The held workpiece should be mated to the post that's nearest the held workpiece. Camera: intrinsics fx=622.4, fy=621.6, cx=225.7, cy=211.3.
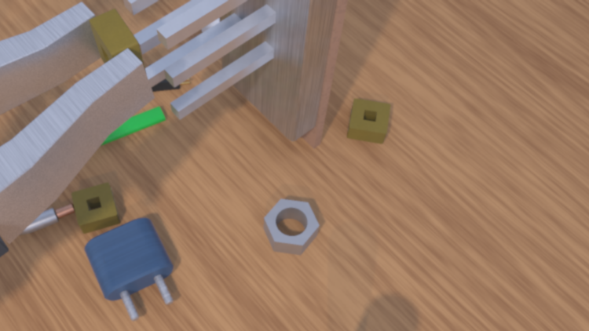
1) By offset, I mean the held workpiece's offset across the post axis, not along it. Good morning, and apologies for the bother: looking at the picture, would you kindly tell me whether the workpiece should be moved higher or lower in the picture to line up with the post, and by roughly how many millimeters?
Lower, by 4.1 mm

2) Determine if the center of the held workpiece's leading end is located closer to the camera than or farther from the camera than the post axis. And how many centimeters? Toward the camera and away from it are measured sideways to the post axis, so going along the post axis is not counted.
farther, 0.12 cm

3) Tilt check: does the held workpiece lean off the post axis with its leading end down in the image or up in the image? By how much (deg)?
down, 6.8°

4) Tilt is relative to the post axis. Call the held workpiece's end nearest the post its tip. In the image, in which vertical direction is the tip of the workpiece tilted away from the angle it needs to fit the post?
Down

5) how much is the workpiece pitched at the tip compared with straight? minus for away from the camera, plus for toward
+5.8°

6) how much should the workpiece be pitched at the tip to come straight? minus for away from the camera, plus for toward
-5.8°
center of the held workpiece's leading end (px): x=131, y=45
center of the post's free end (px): x=162, y=39
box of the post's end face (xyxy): [156, 28, 168, 49]
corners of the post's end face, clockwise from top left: x=156, y=28, x=166, y=38, x=168, y=49, x=158, y=40
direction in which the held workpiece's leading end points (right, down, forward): [0.87, -0.45, 0.20]
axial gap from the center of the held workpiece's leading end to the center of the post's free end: 1.16 cm
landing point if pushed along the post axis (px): x=155, y=30
